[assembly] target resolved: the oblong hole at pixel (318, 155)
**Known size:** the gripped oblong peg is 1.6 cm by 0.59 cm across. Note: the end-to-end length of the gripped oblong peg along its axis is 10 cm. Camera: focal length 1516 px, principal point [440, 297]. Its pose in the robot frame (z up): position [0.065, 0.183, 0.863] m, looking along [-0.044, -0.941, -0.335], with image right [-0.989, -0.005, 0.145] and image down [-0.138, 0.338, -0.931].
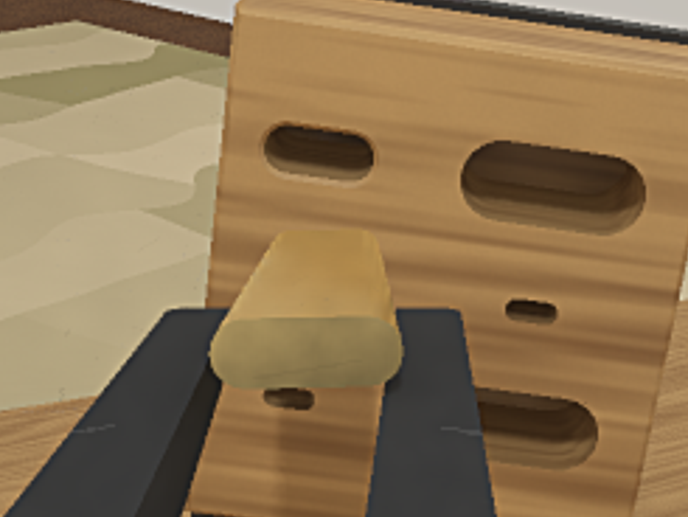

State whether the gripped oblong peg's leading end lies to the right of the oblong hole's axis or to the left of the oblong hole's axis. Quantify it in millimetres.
right, 5.0 mm

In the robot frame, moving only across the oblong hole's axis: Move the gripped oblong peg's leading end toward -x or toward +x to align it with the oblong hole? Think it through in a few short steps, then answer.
Move to the right ≈ -5.0 mm, along [-0.99, 0.00, -0.15]
Move away from the viewer ≈ -5.9 mm, along [0.15, 0.00, -0.99]
x: -5.0 × -0.99 + -5.9 × 0.15 = 4.1 mm
Answer: +x

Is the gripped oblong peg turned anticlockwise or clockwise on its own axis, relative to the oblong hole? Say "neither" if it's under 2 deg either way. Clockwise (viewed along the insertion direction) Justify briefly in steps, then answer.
Across its tip, its midline runs from [271, 250] to [378, 248]
Matched to the oblong hole, that would run from [272, 242] to [378, 256]
So it's rolled about 9° anticlockwise
Answer: anticlockwise

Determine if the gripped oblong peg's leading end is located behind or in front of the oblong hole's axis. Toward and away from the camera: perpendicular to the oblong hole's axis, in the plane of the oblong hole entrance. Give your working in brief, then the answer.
Tip at [325, 249], oblong hole at [318, 155]
Gap along the axis ≈ 28.7 mm
Pushed straight in, it lands at [338, 196]
Its miss has a component of 34.2 px away from the viewer
Scale that way ≈ 5.84 px/mm
Offset = 34.2 / 5.84 = 5.9 mm
Answer: behind

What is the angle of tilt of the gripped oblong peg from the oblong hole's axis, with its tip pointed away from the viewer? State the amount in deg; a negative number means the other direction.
14

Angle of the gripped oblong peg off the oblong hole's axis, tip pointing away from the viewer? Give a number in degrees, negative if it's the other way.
14

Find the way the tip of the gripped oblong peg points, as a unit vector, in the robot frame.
[0.03, -0.97, -0.23]

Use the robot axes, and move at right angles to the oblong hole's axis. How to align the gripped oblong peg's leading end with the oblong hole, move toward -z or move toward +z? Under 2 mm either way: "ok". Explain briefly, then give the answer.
Move to the right ≈ -5.0 mm, along [-0.99, 0.00, -0.15]
Move away from the viewer ≈ -5.9 mm, along [0.15, 0.00, -0.99]
z: -5.0 × -0.15 + -5.9 × -0.99 = 6.6 mm
Answer: +z
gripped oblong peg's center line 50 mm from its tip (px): [318, 286]
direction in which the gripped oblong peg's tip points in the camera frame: [-0.06, -0.12, 0.99]
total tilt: 14 deg
